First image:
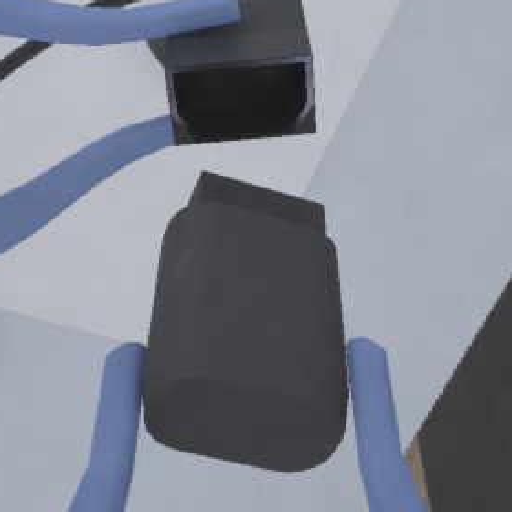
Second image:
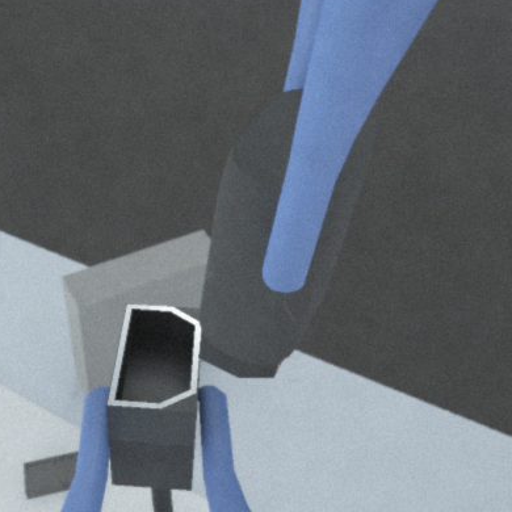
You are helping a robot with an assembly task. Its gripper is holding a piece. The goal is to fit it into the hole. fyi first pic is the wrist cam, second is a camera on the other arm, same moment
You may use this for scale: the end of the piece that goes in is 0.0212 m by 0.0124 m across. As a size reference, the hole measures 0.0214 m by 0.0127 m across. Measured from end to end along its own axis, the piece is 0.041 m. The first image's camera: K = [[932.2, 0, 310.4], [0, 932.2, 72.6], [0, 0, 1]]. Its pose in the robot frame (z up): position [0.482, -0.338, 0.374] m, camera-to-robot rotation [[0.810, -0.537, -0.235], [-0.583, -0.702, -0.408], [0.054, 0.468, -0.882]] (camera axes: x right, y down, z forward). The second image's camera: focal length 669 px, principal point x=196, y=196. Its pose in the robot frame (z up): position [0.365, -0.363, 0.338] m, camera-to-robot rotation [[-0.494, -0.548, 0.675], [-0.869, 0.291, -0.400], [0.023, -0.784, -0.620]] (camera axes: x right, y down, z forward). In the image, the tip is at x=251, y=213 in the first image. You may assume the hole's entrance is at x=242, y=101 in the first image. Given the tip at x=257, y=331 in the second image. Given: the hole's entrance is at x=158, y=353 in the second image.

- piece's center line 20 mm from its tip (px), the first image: x=249, y=303
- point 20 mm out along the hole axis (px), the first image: x=245, y=170
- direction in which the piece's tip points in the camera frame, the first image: [-0.04, -0.54, 0.84]
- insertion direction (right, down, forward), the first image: [-0.09, -0.47, 0.88]
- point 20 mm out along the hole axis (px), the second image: x=158, y=271
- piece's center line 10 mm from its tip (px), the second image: x=267, y=293
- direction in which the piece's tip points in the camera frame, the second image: [-0.10, 0.76, 0.64]
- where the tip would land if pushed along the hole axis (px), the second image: x=253, y=360
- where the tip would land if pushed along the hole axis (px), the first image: x=249, y=187
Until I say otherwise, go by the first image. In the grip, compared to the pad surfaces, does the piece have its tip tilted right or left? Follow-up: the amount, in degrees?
1° right
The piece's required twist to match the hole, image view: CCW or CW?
CCW
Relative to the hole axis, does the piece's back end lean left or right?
left
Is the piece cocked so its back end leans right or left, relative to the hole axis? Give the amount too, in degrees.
3° left
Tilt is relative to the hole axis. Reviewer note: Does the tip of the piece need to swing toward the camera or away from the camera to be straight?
The tip needs to swing 4° away from the camera.
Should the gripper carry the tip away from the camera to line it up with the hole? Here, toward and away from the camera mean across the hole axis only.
no
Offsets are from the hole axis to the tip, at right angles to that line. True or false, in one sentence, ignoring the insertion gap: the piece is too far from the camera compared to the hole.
True, it is too far from the camera.
